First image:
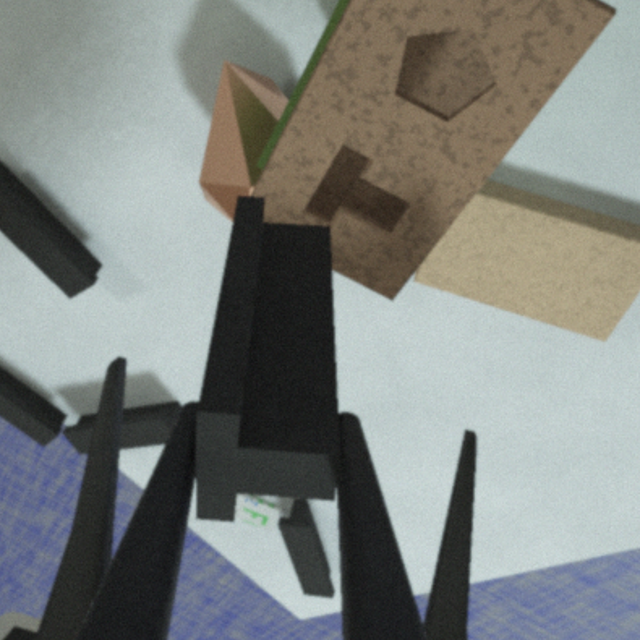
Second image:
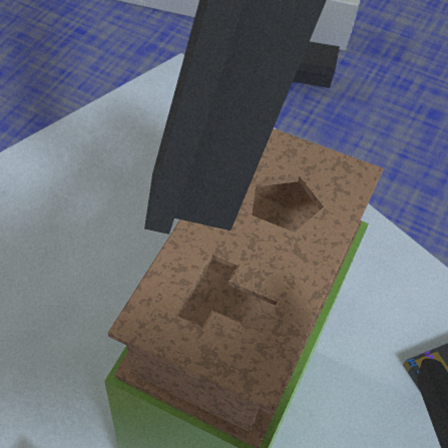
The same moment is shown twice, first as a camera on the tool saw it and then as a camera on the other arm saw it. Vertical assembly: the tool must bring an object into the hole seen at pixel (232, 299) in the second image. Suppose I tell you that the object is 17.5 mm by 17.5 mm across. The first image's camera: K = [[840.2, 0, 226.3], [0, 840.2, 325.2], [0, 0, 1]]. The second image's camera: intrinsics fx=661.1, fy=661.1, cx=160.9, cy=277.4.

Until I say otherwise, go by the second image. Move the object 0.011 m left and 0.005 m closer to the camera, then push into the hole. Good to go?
Not yet. That move goes the wrong way. Swing the object's back end 12° left and 12° closer to the camera, pivoting on its tip. Turn it 22° clockwise, as seen from its back end. Move the object 0.011 m right and 0.005 m closer to the camera. Then push it straight in.
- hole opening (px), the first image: (361, 200)
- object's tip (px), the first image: (282, 241)
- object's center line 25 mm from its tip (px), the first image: (277, 308)
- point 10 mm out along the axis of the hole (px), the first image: (352, 227)
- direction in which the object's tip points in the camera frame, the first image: [0.09, -0.52, 0.85]
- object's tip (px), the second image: (190, 209)
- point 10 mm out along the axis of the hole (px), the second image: (236, 276)
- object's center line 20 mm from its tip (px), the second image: (217, 129)
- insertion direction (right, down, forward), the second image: [0.01, 0.53, 0.85]
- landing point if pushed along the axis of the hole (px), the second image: (186, 275)
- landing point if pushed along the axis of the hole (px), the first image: (312, 170)
